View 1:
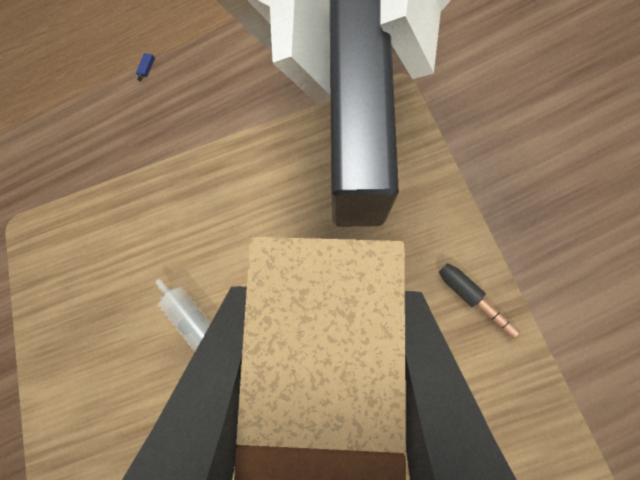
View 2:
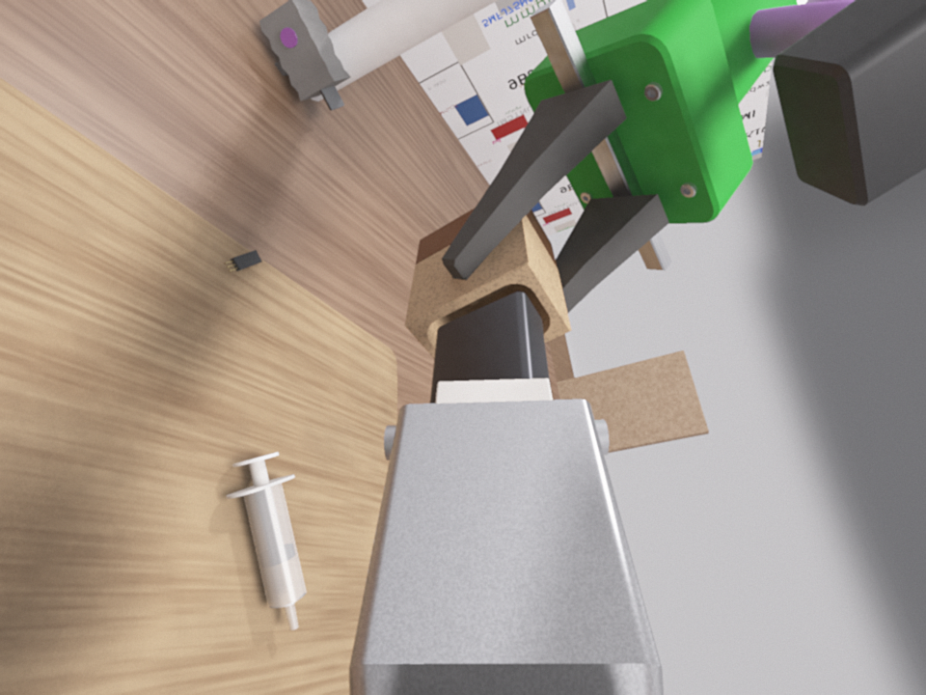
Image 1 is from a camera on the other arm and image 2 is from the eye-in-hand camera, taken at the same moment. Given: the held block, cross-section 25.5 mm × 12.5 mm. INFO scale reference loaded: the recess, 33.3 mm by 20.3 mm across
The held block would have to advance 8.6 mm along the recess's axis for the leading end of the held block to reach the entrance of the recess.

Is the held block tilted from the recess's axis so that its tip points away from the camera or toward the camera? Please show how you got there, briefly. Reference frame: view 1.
Tip at (361, 212)
50 mm back along its center line: (356, 11)
If it were straight, that would be at (364, 6)
The difference has a component of 5.0 px away from the camera
At about 3.14 px/mm, that's 5.0 / 3.14 = 1.6 mm
Its rear end leans asin(1.6 / 50) = 2° that way, so its tip points toward the camera
Final answer: toward
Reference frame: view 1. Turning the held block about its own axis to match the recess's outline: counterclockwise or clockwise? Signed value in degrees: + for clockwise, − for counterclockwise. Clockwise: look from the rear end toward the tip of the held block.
-1
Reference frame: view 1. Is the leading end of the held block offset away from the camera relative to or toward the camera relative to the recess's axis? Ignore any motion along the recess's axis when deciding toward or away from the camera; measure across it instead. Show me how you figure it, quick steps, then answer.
View 1: tip at (361, 212), recess at (326, 254)
View 2: tip at (488, 324), recess at (488, 328)
Let g be the gap along the axis, d the offset away from view 1's camera, and s the offset to the right in view 1
s ≈ 7.2 mm
In view 1 it looks 9.1 mm out along the axis: 0.99 g - 0.14 d + 0.01 s = 9.1
In view 2 it looks 0.2 mm across the axis (right is positive): -0.89 d - 0.46 s = 0.2
Solving: g = 8.6 mm, d = -3.9 mm
Final answer: toward
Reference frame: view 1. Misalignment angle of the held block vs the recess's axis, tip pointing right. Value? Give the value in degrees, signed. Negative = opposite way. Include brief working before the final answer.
Tip at (361, 212)
50 mm back along its center line: (356, 11)
If it were straight, that would be at (364, 6)
The difference has a component of 7.8 px left
At about 4.25 px/mm, that's 7.8 / 4.25 = 1.8 mm
Its rear end leans asin(1.8 / 50) = 2° that way, so its tip points right
Final answer: 2
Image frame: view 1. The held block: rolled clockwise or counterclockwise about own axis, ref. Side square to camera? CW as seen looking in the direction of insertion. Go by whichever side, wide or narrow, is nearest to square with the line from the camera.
counterclockwise
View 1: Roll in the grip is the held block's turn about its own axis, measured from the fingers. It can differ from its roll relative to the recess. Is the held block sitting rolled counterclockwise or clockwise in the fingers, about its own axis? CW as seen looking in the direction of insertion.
counterclockwise
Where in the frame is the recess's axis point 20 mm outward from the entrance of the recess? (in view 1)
(329, 167)
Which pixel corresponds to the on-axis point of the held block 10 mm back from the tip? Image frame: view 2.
(489, 351)
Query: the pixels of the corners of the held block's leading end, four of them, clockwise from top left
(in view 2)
(438, 327), (520, 290), (540, 320), (460, 354)
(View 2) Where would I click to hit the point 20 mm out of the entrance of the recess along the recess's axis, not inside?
(489, 378)
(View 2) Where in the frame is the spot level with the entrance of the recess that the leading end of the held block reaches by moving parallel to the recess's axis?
(488, 305)
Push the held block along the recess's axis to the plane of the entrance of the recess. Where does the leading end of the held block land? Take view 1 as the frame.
(361, 253)
